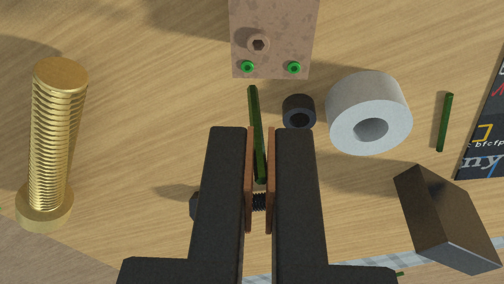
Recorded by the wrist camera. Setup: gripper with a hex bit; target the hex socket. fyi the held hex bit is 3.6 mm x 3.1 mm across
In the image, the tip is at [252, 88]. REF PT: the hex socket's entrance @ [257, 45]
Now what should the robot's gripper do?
Tilt the hex bit's back end 6 degrees left and 3 degrees away from the camera, pivoting on its tip. Move the hex bit 1.1 mm right and 12.7 mm towards the camera. Then slide it straight in.
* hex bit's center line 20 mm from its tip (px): [256, 128]
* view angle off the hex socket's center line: 31 degrees
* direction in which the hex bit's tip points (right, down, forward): [-0.06, -0.70, 0.71]
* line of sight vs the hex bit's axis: 36 degrees
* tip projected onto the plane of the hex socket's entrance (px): [252, 77]
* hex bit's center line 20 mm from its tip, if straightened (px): [249, 131]
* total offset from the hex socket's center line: 12.7 mm
